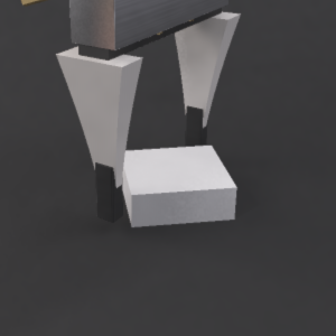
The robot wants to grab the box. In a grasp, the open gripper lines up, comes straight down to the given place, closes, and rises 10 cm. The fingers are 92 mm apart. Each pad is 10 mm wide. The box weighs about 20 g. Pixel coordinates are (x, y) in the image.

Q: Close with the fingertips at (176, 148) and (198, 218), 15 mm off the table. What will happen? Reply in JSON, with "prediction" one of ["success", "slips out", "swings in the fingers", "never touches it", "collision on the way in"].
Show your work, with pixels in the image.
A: Way in: clear.
The fingers overlap it by 6 mm from their tips.
Width at the pads: 59 mm
Once gripped, the pads press on it head-on.
Weight: about 20 g
Center of mass: (174, 183), 7 mm horizontally from the middle of where it's gripped
The pads can hold that.
Answer: {"prediction": "success"}
